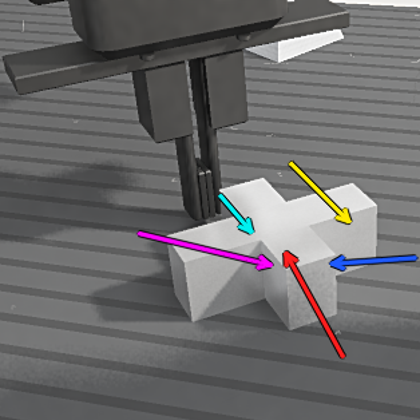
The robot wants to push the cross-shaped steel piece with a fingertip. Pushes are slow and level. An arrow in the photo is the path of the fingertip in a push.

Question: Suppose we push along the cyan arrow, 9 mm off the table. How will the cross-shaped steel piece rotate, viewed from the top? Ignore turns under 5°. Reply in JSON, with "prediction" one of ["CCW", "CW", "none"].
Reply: {"prediction": "none"}
